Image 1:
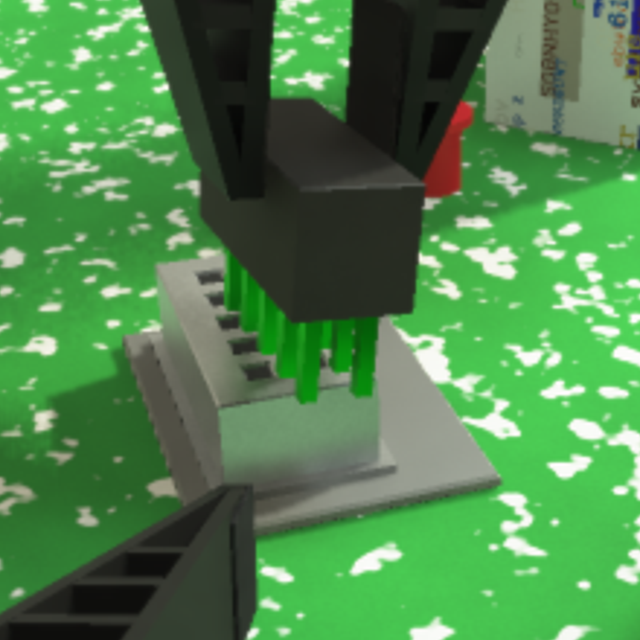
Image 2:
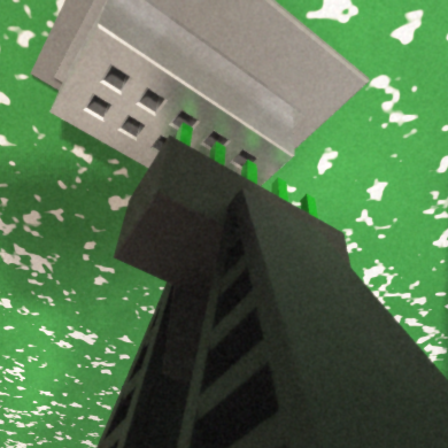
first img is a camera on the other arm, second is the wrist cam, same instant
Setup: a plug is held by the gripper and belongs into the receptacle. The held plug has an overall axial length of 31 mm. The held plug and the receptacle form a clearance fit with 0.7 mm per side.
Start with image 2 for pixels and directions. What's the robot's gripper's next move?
Tilt the plug's back end 8.1 deg to the far side, pivoting on its leading end. Turn it 4.5 deg clockwise, as seen from its back end. Shift the plug 15.1 mm left and 7.2 mm to the near side. Then slide it straight in.
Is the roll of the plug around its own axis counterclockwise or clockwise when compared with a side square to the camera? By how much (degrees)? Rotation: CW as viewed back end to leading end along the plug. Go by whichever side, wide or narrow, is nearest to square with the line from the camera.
32.6 deg clockwise
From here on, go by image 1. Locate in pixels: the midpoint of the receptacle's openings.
[258, 316]
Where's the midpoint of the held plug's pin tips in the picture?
[293, 348]
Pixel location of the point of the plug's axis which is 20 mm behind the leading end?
[302, 216]
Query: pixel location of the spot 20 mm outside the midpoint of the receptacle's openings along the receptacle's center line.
[250, 197]
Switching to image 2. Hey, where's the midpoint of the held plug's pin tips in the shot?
[239, 179]
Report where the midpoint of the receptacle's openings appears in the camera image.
[174, 135]
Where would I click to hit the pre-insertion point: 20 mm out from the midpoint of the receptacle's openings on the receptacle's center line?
[162, 200]
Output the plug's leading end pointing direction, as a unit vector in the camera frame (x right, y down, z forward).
[0.05, -0.70, 0.72]
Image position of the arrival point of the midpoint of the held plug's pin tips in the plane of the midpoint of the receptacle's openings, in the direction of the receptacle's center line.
[239, 170]
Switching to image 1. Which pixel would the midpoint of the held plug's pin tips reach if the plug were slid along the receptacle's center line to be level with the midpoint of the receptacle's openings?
[294, 367]
